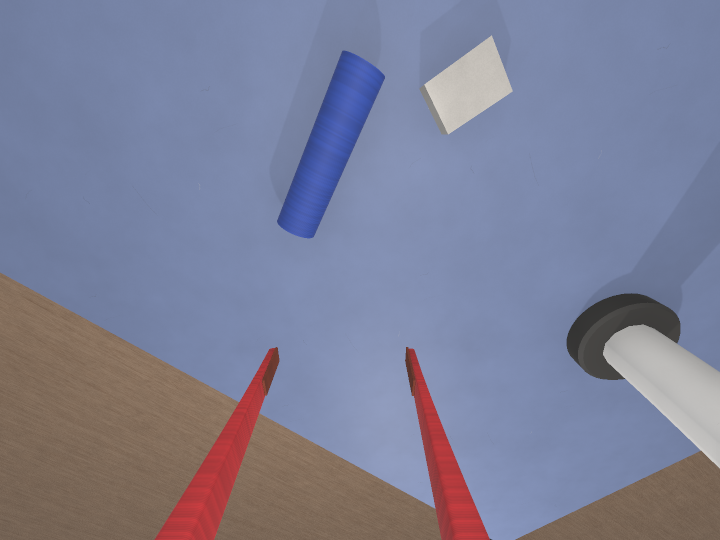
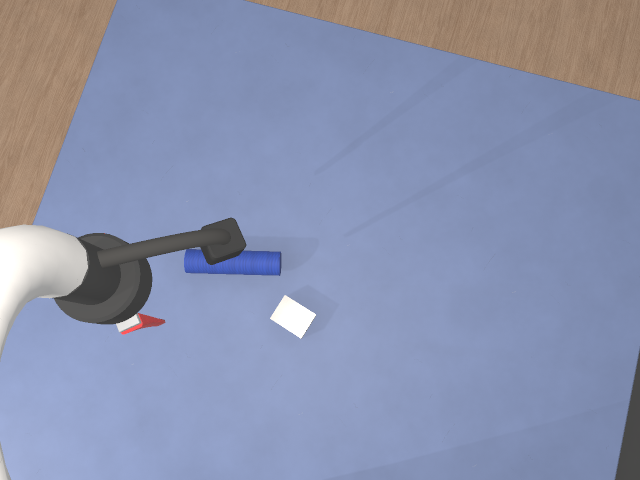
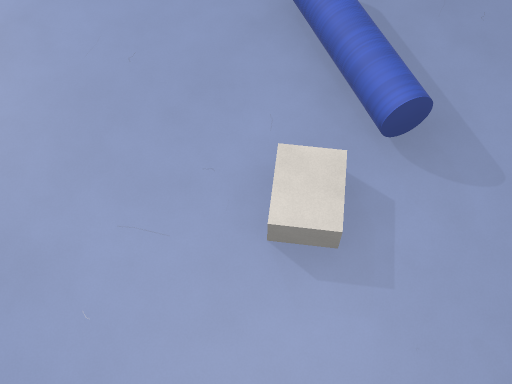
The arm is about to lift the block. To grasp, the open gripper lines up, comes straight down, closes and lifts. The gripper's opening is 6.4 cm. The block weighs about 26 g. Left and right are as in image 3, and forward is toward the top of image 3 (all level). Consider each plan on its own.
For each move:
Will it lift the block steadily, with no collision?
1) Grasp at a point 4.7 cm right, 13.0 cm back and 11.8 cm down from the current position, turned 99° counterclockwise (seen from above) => Yes
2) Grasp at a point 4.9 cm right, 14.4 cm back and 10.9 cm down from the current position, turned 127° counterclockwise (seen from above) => Yes
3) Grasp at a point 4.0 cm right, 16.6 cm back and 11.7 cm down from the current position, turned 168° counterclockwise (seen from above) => No
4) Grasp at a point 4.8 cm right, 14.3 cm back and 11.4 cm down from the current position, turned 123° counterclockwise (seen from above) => Yes
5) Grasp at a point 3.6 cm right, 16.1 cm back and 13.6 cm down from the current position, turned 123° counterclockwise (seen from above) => No
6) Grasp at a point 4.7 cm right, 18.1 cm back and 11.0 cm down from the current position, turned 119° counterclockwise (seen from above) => No
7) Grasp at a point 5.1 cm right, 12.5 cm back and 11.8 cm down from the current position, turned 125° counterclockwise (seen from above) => Yes
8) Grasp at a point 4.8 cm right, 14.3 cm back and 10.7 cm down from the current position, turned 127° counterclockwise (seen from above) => Yes
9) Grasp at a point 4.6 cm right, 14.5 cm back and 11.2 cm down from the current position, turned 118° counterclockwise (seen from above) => Yes
